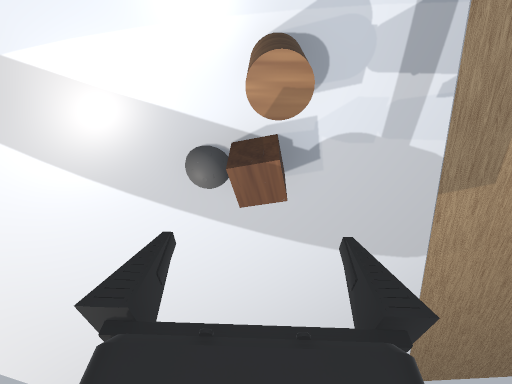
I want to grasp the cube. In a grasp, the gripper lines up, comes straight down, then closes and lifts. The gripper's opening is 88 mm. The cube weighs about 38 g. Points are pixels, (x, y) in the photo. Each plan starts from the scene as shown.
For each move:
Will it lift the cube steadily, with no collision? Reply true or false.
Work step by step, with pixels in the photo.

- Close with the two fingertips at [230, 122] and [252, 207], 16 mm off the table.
Way in: clear.
The fingers overlap it by 24 mm from their tips.
Width at the pads: 40 mm
Once gripped, the pads press on it head-on.
Weight: about 38 g
Center of mass: [258, 170], 14 mm horizontally from the middle of where it's gripped
The pads can hold that.
Answer: true

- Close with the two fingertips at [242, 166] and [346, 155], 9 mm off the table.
Way in: a finger hits the cube at [240, 192].
Answer: false

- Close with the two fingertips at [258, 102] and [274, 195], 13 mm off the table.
Way in: a finger hits the cylinder at [263, 116].
Answer: false
